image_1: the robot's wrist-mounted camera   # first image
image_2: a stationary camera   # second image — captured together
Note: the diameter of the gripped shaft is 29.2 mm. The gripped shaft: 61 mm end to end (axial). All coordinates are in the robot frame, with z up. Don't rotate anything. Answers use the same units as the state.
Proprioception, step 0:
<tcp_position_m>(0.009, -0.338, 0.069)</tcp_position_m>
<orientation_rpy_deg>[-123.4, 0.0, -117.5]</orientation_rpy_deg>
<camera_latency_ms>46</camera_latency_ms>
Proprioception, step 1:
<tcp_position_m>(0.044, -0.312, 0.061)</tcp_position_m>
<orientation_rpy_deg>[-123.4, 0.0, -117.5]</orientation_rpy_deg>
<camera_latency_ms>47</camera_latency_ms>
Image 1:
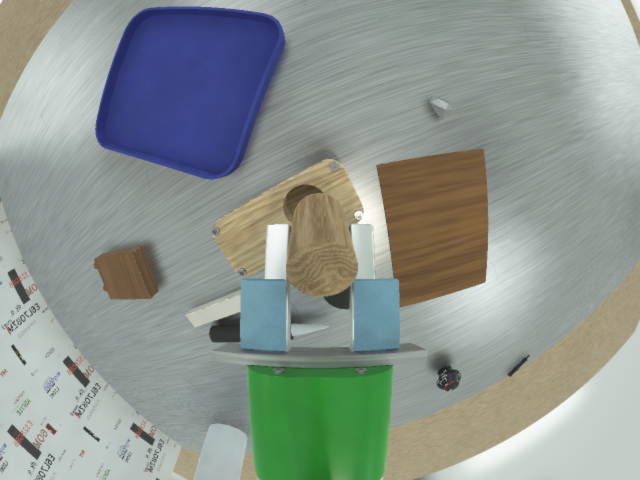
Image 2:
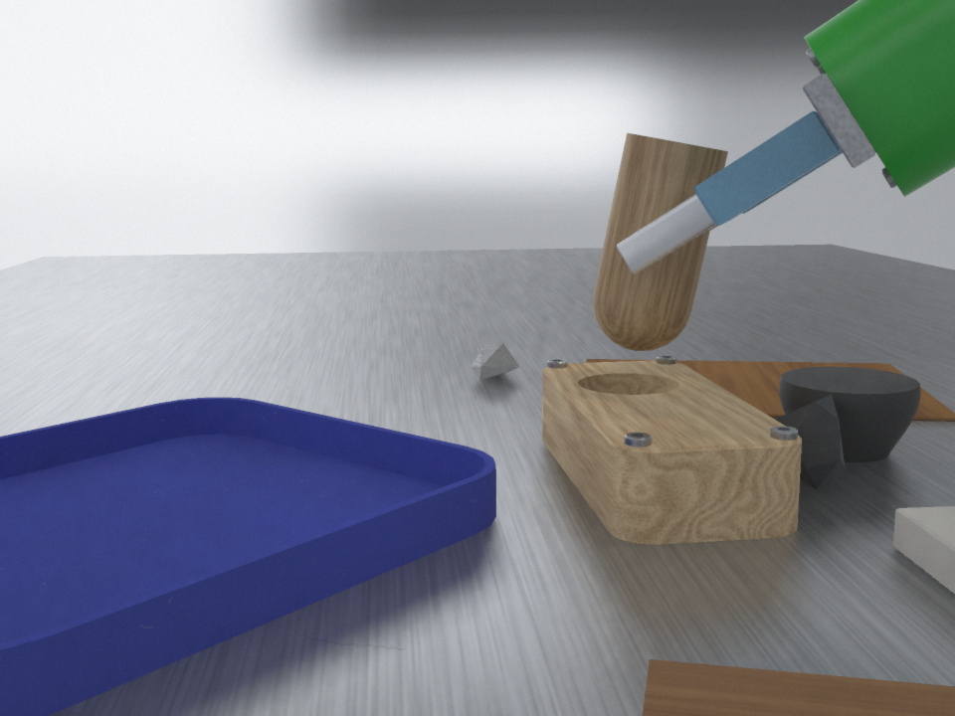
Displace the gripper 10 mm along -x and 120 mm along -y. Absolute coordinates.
(0.034, -0.432, 0.061)
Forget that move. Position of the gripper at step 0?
(0.009, -0.338, 0.069)
